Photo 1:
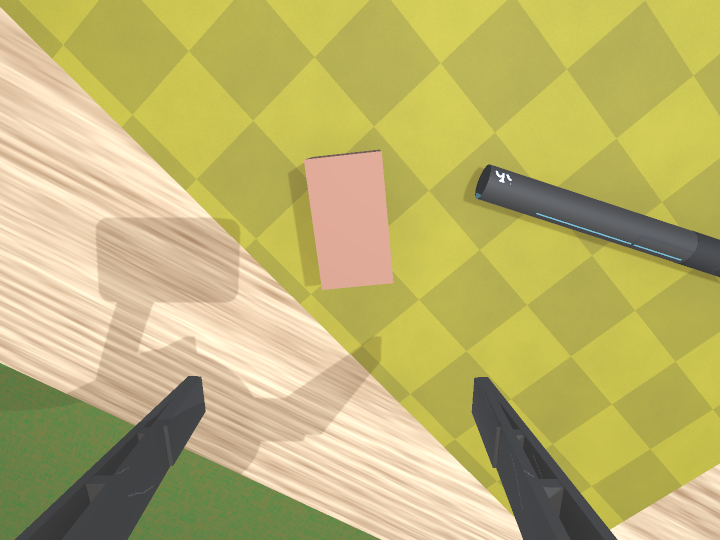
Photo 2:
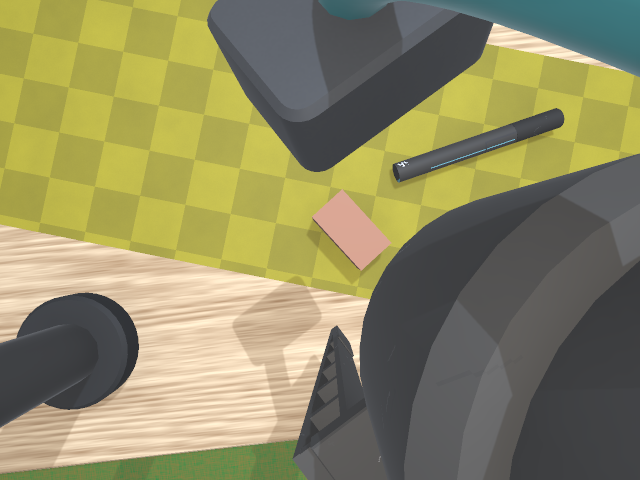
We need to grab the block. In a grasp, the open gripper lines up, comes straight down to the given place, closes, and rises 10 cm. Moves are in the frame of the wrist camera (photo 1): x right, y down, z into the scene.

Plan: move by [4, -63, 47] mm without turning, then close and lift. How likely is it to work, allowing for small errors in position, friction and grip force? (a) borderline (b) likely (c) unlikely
b

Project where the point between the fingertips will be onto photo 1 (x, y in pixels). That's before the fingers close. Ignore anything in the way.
[352, 219]

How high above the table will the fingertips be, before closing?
21 mm

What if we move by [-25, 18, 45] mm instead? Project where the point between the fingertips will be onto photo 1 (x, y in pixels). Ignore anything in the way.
[284, 406]

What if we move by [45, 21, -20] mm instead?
[493, 488]

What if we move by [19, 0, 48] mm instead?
[385, 362]

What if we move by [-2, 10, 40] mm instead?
[338, 390]
